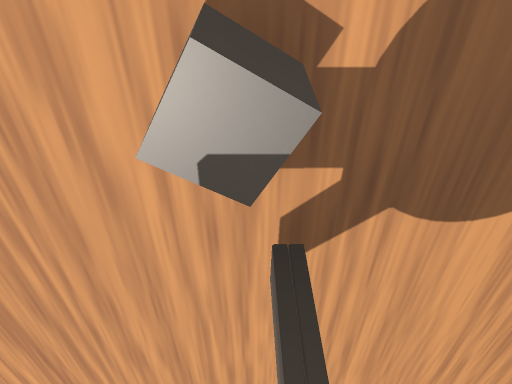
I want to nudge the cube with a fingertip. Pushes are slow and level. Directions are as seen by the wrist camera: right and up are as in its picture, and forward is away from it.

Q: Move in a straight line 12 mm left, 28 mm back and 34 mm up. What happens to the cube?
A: It slides along with almost no turn.

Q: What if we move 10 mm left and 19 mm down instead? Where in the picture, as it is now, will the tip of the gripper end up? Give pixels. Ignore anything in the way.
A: [247, 334]

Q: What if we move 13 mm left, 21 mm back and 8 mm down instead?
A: [228, 323]

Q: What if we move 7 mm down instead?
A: [286, 286]
